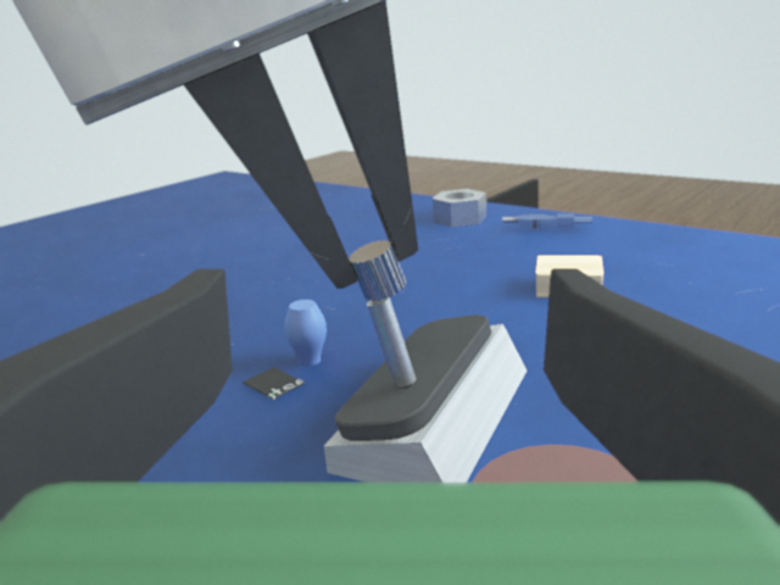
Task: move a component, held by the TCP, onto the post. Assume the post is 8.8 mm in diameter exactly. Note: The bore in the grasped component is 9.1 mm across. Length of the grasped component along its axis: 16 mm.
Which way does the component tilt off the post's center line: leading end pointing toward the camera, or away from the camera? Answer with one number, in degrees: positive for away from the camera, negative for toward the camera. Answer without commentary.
+10

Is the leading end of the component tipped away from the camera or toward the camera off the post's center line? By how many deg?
away, 10°

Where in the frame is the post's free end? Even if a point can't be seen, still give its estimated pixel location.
[376, 297]

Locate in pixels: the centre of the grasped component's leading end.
[385, 289]

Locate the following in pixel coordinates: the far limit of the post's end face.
[376, 295]

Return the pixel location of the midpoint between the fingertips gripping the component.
[377, 270]

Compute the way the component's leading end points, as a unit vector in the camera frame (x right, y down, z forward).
[0.34, 0.84, 0.42]

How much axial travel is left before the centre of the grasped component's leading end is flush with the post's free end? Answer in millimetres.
1.7 mm

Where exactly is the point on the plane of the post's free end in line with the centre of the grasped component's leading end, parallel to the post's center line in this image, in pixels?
[386, 293]
